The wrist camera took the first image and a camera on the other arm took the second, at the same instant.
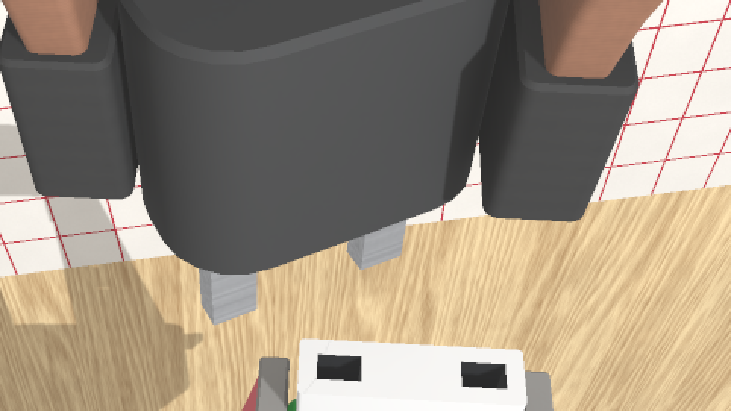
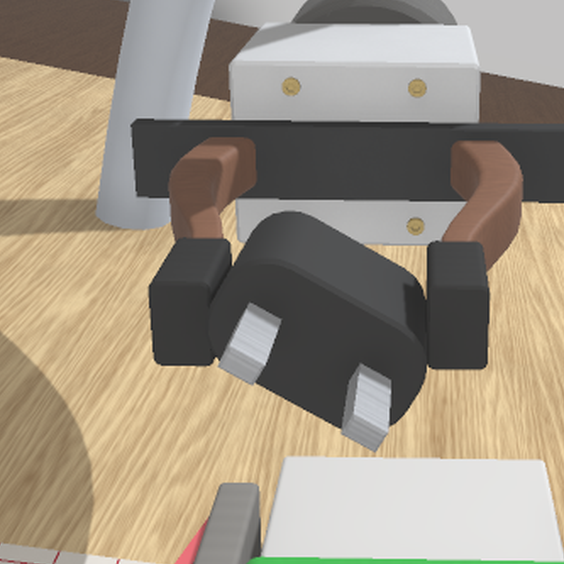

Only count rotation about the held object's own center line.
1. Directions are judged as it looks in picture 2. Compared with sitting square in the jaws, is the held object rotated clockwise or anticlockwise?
clockwise
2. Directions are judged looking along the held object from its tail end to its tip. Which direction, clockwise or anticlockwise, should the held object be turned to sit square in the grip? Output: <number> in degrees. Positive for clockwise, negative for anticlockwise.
30
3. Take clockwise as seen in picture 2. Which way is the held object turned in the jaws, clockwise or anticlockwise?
clockwise
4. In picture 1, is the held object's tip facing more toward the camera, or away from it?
away
